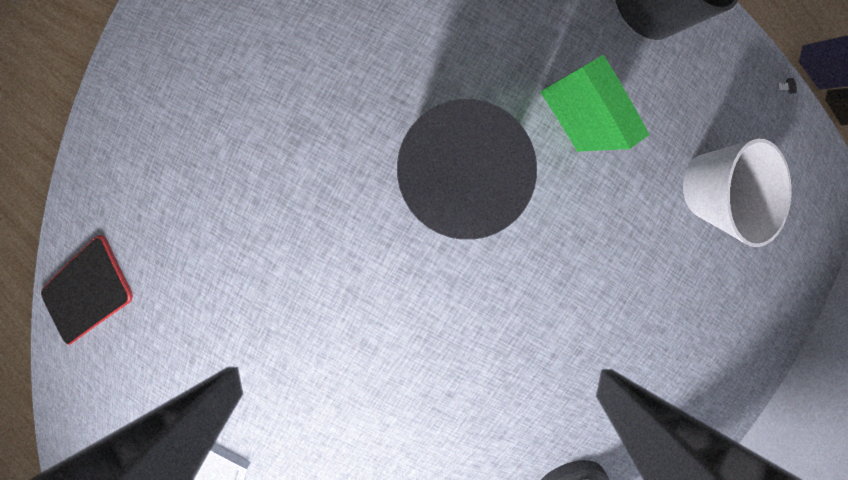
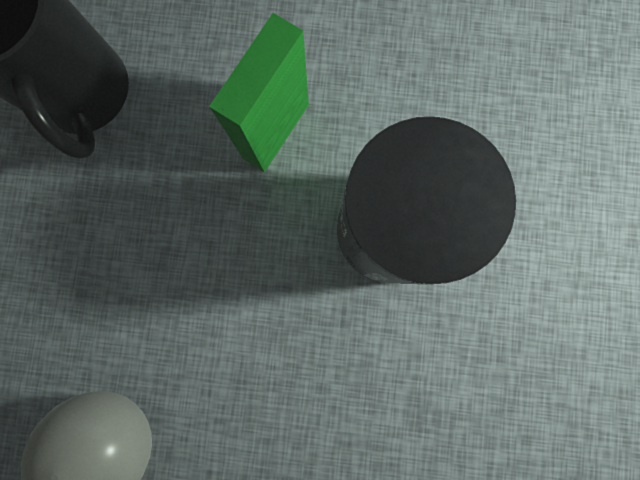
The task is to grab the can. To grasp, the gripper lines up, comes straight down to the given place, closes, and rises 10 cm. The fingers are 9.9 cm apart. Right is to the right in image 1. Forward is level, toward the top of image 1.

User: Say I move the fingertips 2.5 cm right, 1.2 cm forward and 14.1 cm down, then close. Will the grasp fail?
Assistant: Yes

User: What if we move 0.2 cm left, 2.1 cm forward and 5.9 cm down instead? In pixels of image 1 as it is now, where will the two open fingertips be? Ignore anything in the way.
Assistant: (288, 257) and (539, 259)

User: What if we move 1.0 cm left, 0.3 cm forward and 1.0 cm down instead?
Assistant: (223, 351) and (555, 358)

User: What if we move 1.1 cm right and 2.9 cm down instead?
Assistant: (303, 340) and (593, 338)

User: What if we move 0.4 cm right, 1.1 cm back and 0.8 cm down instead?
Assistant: (268, 401) and (593, 400)

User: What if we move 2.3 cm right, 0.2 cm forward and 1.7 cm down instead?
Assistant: (331, 352) and (641, 343)

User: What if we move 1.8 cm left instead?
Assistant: (189, 374) and (539, 388)

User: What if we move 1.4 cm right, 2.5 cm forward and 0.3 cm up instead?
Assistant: (271, 303) and (663, 300)

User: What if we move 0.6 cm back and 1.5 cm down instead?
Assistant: (262, 374) and (577, 376)
